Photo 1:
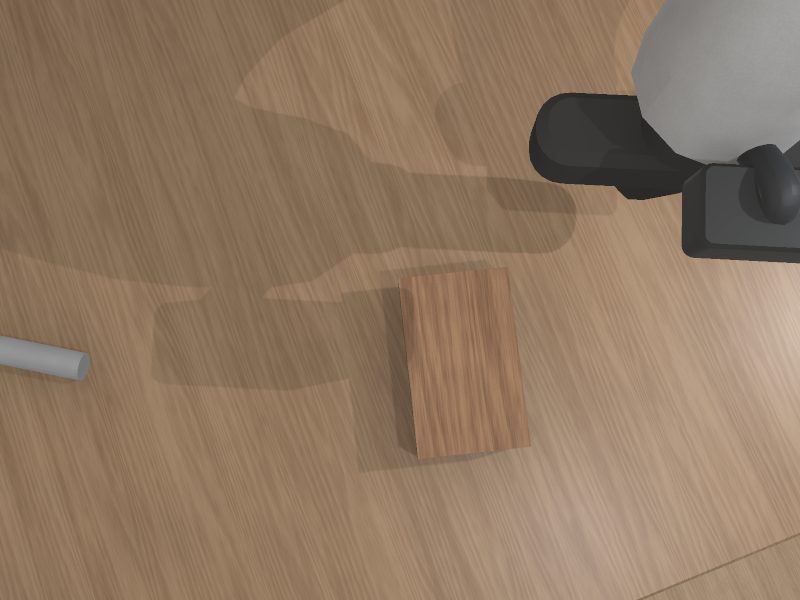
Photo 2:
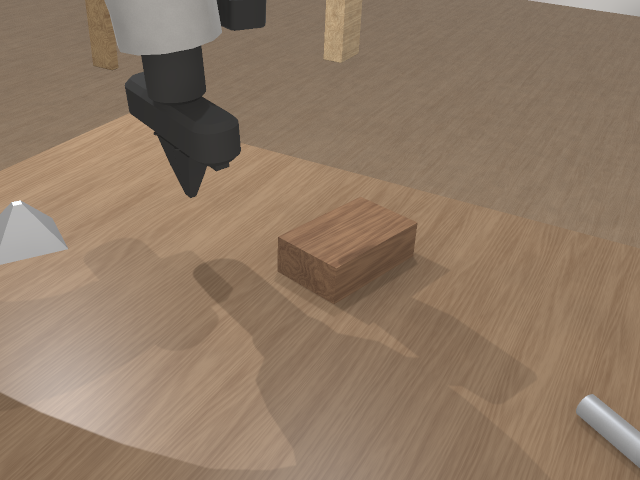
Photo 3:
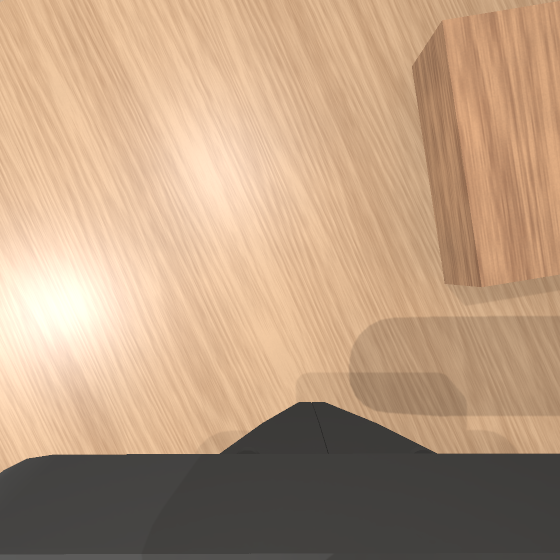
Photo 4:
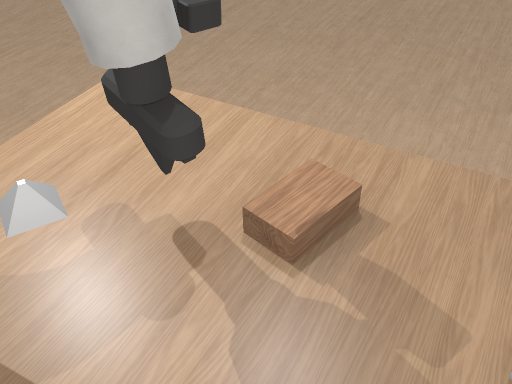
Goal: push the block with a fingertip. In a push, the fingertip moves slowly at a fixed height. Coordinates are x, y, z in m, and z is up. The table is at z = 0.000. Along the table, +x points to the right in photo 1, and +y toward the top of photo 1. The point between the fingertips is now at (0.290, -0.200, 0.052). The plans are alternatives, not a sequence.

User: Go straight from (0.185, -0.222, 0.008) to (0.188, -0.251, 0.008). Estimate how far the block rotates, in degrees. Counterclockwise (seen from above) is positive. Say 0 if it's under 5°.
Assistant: 0

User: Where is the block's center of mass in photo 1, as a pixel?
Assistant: (461, 363)

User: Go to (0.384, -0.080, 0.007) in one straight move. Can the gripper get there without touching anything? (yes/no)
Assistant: no

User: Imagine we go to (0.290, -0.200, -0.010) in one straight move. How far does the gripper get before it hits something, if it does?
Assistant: About 0.052 m
